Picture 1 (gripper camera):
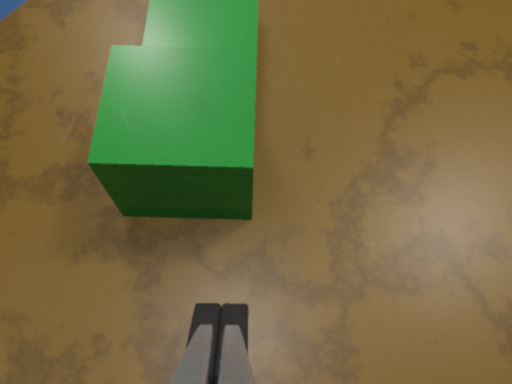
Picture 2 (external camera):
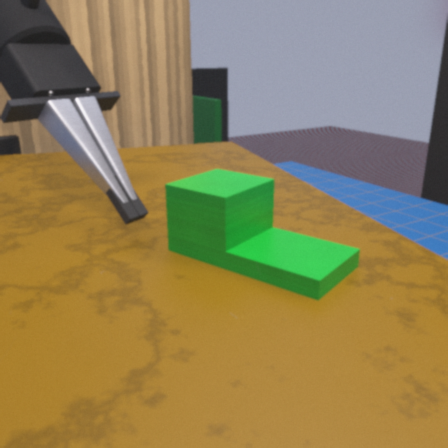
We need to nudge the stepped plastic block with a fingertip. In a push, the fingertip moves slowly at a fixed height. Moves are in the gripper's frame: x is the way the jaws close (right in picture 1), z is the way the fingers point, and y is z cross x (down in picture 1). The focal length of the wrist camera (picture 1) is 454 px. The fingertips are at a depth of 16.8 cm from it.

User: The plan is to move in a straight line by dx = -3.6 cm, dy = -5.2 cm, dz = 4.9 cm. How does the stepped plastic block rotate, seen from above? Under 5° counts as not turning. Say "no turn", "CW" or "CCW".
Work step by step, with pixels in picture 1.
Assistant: The push goes from [221, 313] to [143, 145].
In picture 1, it goes mostly up.
The center of mass is at [190, 114]. Projected to the push's height, it's at [192, 124].
The push's line passes left of the center of mass.
Pushing up, left of the center of mass, turns it clockwise.
Answer: CW
